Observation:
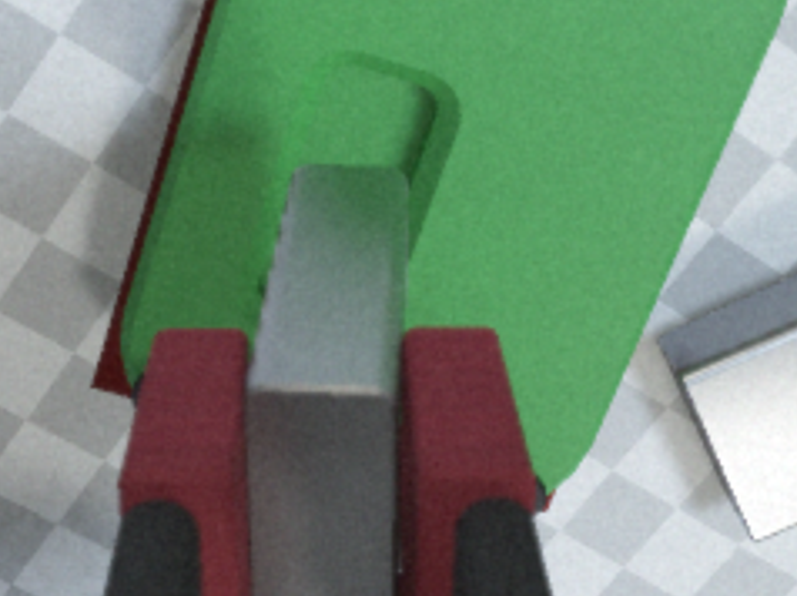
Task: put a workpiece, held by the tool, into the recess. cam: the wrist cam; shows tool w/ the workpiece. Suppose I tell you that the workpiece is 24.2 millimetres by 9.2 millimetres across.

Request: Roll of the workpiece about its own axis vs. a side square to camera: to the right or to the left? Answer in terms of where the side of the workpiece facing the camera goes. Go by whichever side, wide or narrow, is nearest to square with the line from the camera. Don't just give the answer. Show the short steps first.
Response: Across its leading end, its midline runs from (292, 297) to (406, 300)
Square to the camera, that would run from (293, 292) to (405, 304)
So it's rolled about 6° to the left
=> Left
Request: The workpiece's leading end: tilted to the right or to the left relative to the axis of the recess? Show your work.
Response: Leading end at (349, 298)
30 mm back along its center line: (322, 545)
If it were straight, that would be at (355, 522)
The difference has a component of 34.2 px to the left
At about 16.34 px/mm, that's 34.2 / 16.34 = 2.1 mm
Its rear end leans asin(2.1 / 30) = 4° that way, so its leading end points to the right
=> Right
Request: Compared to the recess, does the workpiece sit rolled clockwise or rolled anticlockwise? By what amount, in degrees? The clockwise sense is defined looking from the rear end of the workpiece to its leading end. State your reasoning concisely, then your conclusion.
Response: Across its leading end, its midline runs from (292, 297) to (406, 300)
Matched to the recess, that would run from (295, 281) to (403, 315)
So it's rolled about 18° anticlockwise
=> 18 deg anticlockwise
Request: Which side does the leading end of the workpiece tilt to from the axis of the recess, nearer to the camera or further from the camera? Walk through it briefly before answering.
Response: Leading end at (349, 298)
30 mm back along its center line: (322, 545)
If it were straight, that would be at (355, 522)
The difference has a component of 24.3 px further from the camera
At about 13.75 px/mm, that's 24.3 / 13.75 = 1.8 mm
Its rear end leans asin(1.8 / 30) = 3° that way, so its leading end points nearer to the camera
=> Nearer
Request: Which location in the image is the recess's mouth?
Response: (345, 207)
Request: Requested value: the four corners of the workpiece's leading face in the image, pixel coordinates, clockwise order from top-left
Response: (289, 162), (408, 164), (404, 424), (295, 420)
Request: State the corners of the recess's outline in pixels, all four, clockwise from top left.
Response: (332, 65), (446, 99), (358, 340), (250, 309)
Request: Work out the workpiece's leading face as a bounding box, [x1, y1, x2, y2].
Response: [289, 162, 408, 424]
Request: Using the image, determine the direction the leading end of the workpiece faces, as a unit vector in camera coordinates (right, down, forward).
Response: [0.08, -0.40, 0.92]
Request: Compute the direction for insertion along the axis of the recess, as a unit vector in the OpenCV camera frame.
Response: [0.01, -0.34, 0.94]
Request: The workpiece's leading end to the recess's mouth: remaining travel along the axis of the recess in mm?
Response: 18.4 mm
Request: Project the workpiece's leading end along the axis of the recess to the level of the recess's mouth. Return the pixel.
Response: (346, 209)
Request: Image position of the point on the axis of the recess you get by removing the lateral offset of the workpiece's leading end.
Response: (348, 297)
